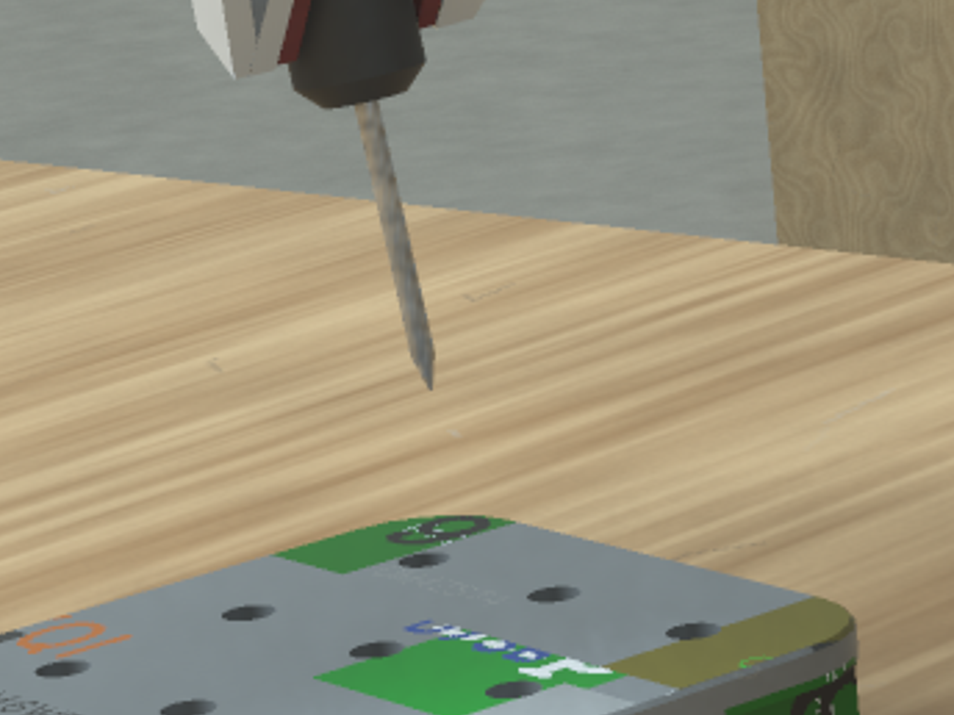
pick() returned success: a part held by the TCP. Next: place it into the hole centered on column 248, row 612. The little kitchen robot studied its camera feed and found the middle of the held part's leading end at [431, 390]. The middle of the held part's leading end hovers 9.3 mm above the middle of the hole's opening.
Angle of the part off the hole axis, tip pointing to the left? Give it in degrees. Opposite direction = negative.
-7
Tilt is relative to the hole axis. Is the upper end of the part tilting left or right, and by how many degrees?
Left, 7 degrees
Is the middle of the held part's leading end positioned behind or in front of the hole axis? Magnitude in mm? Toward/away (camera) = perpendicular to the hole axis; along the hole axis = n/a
Behind, 26 mm
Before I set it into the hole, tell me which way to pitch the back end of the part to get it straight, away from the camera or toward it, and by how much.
Toward the camera by 6°
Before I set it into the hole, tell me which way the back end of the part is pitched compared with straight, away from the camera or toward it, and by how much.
Away from the camera by 6°
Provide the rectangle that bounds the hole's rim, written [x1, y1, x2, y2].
[221, 604, 275, 621]
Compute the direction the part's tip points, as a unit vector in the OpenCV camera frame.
[0.21, 0.97, 0.12]
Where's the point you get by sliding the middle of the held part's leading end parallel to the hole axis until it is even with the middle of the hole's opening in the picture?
[442, 501]
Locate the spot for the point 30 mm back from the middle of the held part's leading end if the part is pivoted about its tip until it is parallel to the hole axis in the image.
[393, 27]
